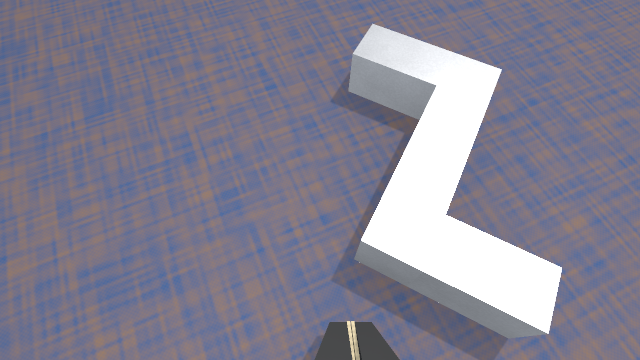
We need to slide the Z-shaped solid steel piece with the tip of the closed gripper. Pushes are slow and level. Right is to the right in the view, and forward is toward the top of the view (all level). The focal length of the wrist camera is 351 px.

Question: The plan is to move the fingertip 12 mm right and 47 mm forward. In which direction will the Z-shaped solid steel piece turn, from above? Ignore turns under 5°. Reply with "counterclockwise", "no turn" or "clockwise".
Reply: clockwise

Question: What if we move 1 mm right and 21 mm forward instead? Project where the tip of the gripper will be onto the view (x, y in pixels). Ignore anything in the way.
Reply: (350, 261)
